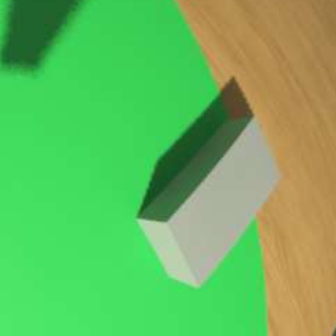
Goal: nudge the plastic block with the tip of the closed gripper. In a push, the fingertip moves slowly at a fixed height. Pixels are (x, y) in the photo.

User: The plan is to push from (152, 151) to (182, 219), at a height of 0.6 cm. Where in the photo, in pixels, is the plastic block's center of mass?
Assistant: (217, 195)

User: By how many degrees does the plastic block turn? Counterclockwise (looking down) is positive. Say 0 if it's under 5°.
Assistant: 33
